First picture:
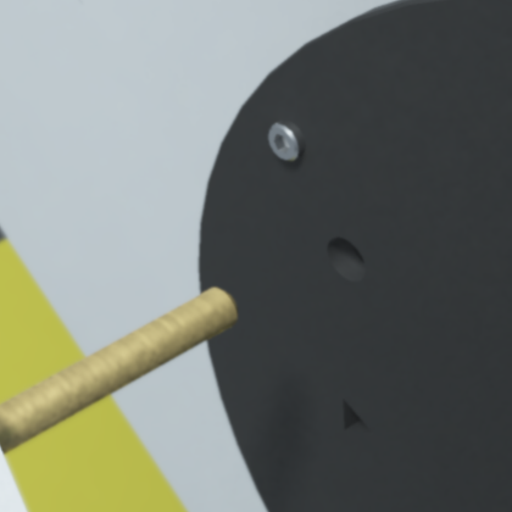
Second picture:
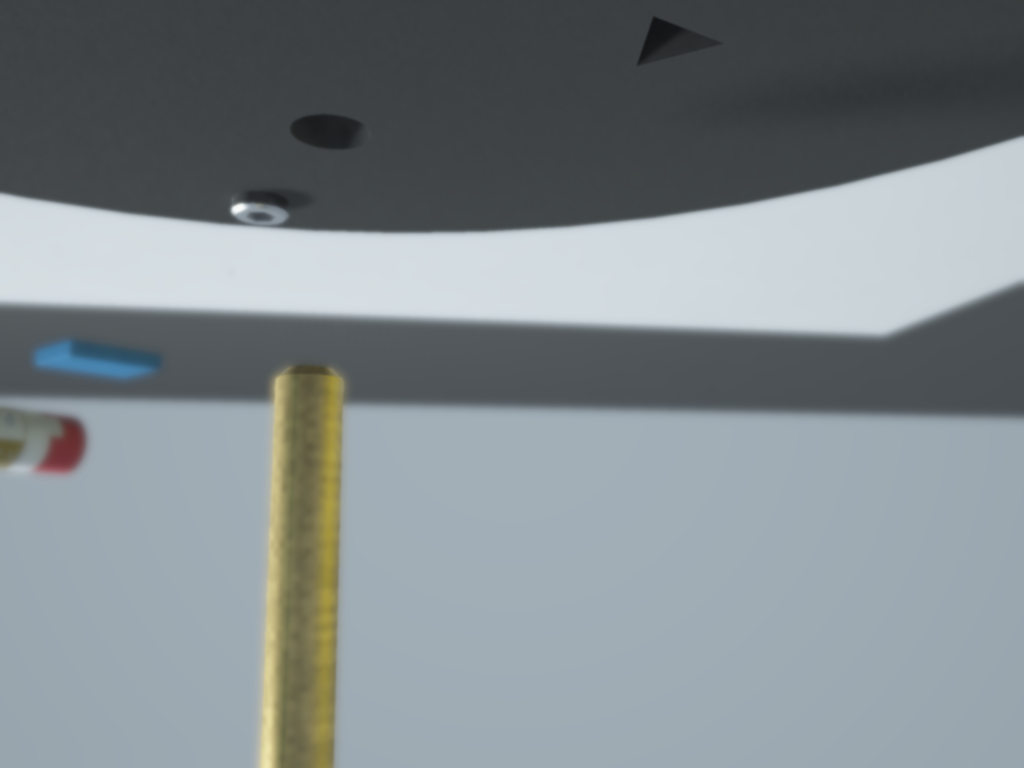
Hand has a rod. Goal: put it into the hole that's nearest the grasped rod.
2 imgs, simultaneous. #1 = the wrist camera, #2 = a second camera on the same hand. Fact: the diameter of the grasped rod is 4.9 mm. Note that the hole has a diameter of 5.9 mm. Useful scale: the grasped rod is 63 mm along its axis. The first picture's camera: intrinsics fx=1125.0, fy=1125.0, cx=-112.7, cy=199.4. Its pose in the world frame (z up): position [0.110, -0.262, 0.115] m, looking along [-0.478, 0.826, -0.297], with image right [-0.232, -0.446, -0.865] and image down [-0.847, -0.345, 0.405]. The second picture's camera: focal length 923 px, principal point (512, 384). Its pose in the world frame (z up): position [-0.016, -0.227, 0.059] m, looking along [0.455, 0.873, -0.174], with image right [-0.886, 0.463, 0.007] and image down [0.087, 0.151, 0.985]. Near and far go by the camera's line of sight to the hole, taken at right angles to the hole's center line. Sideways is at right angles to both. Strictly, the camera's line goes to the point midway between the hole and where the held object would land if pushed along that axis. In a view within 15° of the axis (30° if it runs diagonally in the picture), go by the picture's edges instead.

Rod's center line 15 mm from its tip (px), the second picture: (303, 580)
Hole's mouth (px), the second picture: (330, 132)
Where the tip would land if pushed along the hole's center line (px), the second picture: (317, 143)
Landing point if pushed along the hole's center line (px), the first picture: (338, 241)
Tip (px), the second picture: (310, 369)
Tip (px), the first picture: (227, 303)
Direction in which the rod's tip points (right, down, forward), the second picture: [-0.01, -0.98, 0.17]
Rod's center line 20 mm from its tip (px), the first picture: (88, 381)
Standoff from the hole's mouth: 17.4 mm
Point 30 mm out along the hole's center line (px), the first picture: (149, 370)
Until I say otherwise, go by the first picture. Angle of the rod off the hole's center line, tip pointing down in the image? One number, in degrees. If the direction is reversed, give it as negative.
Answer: 0
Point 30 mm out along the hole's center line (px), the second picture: (318, 545)
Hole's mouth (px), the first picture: (346, 259)
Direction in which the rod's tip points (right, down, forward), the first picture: [0.87, -0.40, 0.30]
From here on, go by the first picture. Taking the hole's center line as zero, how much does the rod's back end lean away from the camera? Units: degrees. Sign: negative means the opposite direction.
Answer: 0
